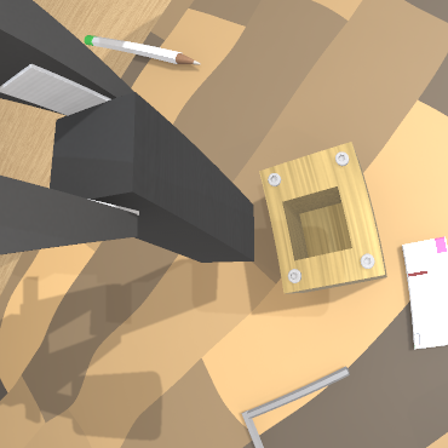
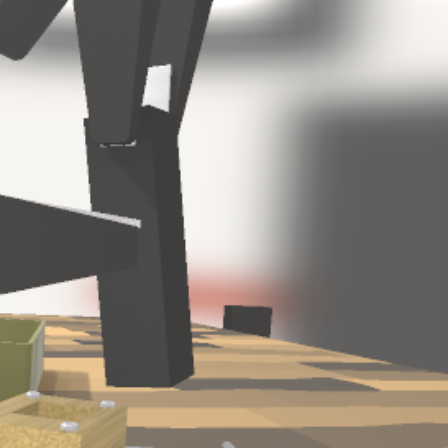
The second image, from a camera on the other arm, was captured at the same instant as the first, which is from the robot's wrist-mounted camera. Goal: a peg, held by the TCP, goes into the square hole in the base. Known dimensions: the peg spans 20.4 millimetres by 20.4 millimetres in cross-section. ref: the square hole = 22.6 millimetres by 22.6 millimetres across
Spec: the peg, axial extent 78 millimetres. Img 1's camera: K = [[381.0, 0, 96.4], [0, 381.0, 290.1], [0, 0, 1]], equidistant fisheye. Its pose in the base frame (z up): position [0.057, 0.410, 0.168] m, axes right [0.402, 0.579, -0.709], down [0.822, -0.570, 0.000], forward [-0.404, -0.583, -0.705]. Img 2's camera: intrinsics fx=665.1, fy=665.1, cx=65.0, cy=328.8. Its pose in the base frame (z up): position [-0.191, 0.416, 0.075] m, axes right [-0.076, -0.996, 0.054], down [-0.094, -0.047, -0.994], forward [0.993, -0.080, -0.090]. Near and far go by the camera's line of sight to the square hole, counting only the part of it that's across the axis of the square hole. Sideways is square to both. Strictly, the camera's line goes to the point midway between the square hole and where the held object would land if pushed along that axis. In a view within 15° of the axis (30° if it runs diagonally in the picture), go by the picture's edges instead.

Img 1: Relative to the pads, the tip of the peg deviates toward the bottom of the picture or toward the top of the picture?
Down
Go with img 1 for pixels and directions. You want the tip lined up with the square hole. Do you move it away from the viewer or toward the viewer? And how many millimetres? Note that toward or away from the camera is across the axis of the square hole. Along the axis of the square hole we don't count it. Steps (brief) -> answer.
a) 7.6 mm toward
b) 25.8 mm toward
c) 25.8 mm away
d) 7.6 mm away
Img 1: tip at [227, 234], square hole at [316, 223]
Img 2: tip at [151, 380], square hole at [57, 410]
Let g be the gap along the axis, d the offset away from img 1's camera, and s the offset downward in img 1
s ≈ 16.7 mm
In img 1 it looks 24.3 mm out along the axis: 0.26 g + 0.94 d - 0.21 s = 24.3
In img 2 it looks 10.7 mm out along the axis: 0.98 g - 0.18 d + 0.12 s = 10.7
Solving: g = 13.6 mm, d = 25.8 mm
Final answer: b
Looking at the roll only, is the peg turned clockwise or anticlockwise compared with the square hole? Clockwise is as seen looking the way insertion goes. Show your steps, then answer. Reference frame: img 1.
Across its tip, its midline runs from [227, 207] to [227, 261]
Matched to the square hole, that would run from [223, 207] to [231, 261]
So it's rolled about 9° clockwise
Final answer: Clockwise
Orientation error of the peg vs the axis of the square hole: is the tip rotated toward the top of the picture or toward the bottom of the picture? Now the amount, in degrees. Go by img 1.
7° down
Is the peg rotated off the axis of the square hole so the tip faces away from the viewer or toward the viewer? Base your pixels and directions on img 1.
Away
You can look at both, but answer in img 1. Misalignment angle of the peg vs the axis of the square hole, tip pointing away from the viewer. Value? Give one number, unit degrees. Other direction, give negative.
+4
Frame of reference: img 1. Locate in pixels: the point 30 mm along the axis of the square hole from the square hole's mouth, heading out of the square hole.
[295, 207]
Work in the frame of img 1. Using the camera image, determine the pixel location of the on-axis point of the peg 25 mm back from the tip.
[200, 216]
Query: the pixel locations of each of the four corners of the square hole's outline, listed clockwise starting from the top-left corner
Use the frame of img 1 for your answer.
[282, 201], [337, 186], [352, 248], [294, 260]
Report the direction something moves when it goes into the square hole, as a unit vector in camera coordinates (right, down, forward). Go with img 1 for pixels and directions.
[0.71, 0.00, 0.71]
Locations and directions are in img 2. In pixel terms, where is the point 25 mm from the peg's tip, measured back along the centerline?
[144, 298]
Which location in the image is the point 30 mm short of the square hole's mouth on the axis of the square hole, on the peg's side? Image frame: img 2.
[62, 318]
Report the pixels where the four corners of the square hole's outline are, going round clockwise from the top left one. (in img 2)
[10, 412], [39, 401], [100, 409], [78, 422]
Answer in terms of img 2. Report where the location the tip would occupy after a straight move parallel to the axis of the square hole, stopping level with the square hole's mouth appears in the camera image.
[148, 424]
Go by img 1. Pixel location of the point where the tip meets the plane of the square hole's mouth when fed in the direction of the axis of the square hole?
[242, 238]
